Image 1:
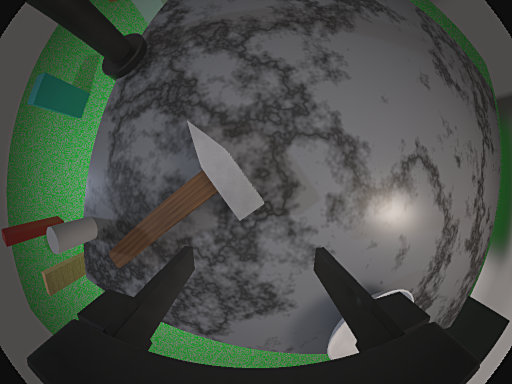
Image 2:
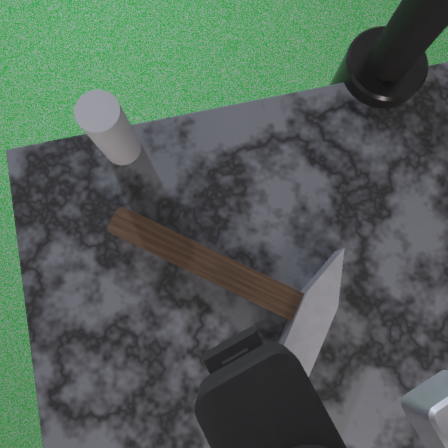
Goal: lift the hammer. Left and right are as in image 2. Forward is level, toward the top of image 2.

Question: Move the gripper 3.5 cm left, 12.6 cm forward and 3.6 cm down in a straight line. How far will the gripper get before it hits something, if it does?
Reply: All the way
